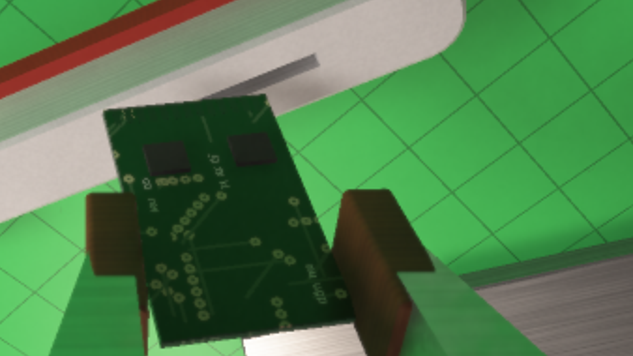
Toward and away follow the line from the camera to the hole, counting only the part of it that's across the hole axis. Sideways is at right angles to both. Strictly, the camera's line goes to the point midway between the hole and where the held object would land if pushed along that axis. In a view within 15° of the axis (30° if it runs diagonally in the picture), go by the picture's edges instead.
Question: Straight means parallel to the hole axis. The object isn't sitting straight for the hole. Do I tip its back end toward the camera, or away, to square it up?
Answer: Toward
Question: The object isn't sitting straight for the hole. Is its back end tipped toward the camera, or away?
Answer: Away
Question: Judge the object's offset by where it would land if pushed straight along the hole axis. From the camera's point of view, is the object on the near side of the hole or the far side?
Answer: The near side.
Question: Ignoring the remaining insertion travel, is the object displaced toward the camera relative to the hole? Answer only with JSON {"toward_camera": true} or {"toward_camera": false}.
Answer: {"toward_camera": true}
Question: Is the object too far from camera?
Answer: No
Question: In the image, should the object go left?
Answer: No
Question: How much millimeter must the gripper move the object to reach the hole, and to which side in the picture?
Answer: 9.7 mm to the right
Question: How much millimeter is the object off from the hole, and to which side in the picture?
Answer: 9.7 mm to the left
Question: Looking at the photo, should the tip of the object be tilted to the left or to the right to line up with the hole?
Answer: To the right.
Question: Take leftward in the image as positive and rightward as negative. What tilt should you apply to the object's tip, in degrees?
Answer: -2°
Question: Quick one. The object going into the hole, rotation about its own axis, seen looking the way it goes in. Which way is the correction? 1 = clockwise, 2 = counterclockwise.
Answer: 2
